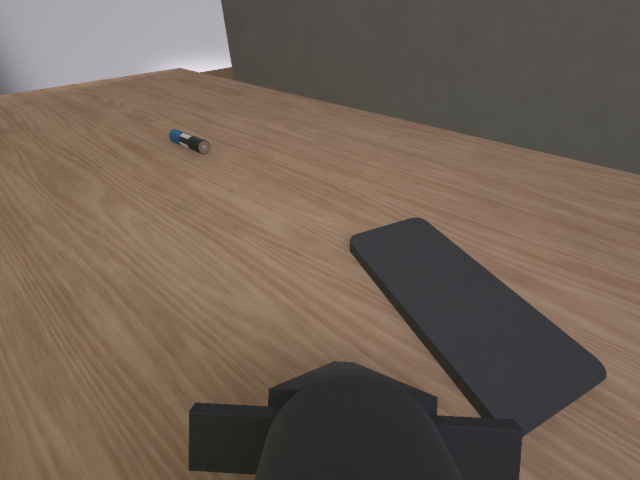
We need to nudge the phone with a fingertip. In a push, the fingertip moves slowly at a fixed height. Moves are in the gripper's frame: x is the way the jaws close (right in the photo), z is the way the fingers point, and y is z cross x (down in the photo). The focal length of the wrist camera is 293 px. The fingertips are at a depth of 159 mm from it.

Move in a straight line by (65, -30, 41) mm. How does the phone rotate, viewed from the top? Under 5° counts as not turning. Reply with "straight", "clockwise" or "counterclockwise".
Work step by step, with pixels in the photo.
The push goes from (343, 366) to (439, 297).
In the photo, it goes mostly right.
The center of mass is at (449, 294).
The push's line passes through the center of mass.
Pushing right, through the center of mass, slides it with almost no turn.
Answer: straight
